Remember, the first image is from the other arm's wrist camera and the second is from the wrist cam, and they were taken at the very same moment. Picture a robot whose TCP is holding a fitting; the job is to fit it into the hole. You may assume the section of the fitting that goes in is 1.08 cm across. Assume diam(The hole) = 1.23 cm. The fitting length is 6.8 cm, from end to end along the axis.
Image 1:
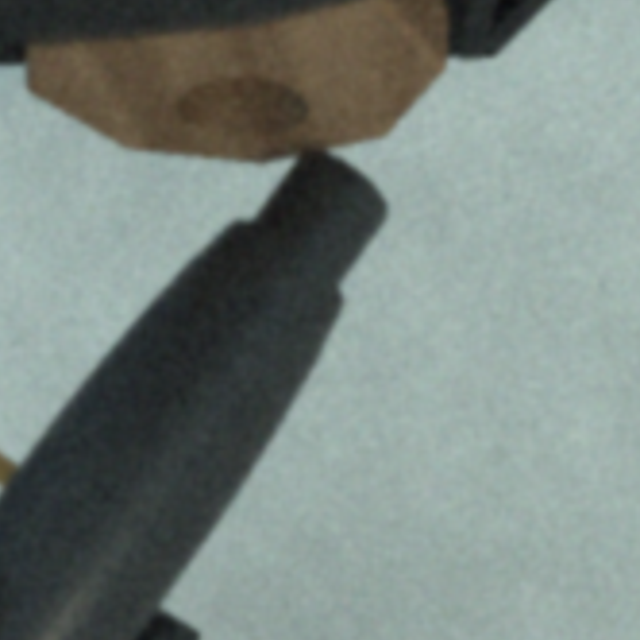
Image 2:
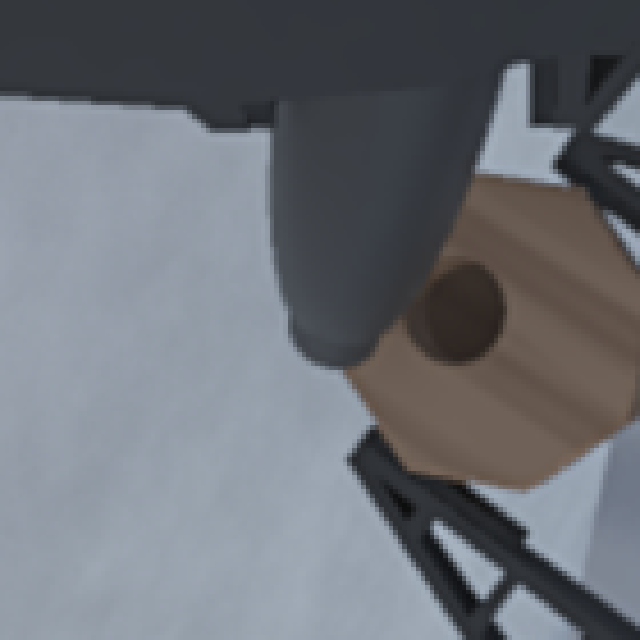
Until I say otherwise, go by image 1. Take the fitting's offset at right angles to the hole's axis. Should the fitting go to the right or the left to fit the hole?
It should go to the left.
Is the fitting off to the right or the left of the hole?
It's off to the right.
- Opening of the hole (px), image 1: [242, 108]
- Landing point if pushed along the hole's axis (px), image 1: [345, 148]
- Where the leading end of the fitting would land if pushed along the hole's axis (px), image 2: [344, 329]
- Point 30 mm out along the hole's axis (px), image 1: [241, 433]
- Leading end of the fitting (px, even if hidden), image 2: [334, 328]
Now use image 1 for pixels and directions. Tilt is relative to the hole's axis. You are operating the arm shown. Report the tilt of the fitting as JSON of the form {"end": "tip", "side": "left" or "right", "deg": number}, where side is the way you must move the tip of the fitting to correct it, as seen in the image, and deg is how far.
{"end": "tip", "side": "left", "deg": 35}
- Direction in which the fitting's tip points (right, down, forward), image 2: [-0.21, 0.26, 0.94]
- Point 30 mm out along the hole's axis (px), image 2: [376, 300]
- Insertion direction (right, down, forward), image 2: [0.21, -0.17, 0.96]
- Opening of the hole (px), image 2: [454, 311]
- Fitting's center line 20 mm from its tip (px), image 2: [353, 240]
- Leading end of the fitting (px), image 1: [345, 184]
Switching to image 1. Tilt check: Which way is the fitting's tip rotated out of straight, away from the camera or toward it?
The tip is rotated 3° away from the camera.
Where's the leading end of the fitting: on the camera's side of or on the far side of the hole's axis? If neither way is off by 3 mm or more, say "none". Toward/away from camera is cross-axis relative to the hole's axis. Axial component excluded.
Far side
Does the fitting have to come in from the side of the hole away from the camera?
Yes
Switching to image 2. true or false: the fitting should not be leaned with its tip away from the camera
true
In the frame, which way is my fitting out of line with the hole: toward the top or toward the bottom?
bottom
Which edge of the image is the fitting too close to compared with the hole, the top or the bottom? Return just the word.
bottom
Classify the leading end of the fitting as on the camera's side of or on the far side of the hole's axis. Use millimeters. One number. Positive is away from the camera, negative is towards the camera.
13.0
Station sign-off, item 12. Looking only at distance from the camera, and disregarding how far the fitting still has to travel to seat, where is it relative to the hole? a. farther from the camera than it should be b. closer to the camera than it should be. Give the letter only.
a
